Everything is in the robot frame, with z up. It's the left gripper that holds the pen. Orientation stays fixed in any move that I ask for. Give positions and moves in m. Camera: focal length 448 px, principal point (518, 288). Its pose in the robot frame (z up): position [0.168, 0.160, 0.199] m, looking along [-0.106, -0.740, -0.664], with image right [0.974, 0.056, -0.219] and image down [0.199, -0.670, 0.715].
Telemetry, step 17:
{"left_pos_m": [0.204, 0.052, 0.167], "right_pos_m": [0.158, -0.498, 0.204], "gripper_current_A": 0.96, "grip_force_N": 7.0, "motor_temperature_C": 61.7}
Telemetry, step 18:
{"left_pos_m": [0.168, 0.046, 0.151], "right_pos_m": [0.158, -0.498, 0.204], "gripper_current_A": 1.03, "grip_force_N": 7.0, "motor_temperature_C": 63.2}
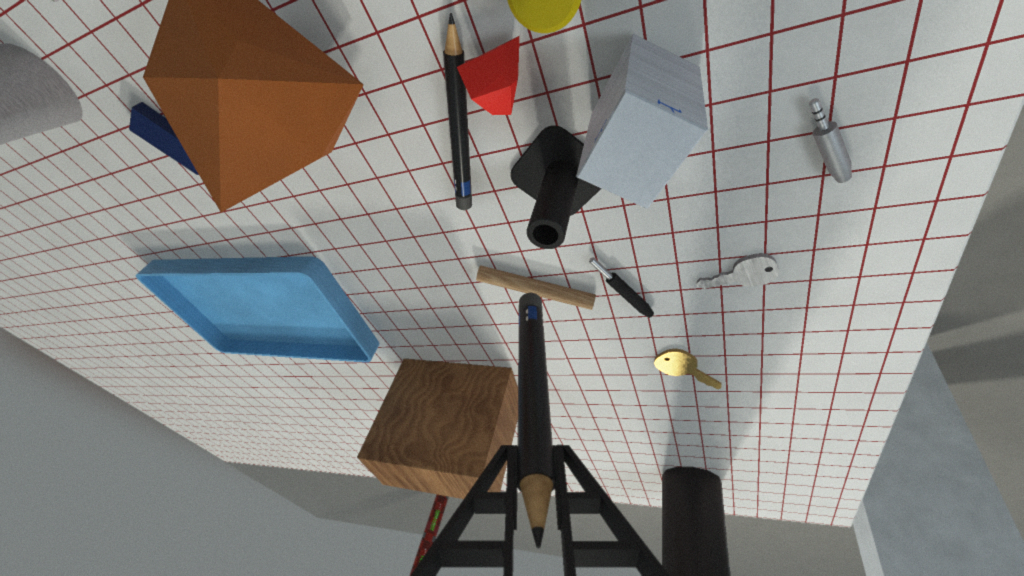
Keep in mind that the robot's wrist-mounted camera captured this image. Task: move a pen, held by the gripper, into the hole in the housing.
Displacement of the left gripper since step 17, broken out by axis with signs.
[-0.036, -0.006, -0.016]

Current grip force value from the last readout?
7.0 N

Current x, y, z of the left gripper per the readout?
[0.168, 0.046, 0.151]

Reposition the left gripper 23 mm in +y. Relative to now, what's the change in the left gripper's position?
[0.000, 0.023, 0.000]
